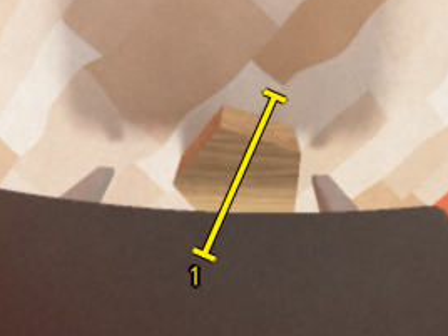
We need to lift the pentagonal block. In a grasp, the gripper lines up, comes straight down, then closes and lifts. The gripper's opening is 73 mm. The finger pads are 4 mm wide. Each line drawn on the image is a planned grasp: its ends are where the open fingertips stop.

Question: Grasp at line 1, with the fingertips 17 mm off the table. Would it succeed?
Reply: Yes.
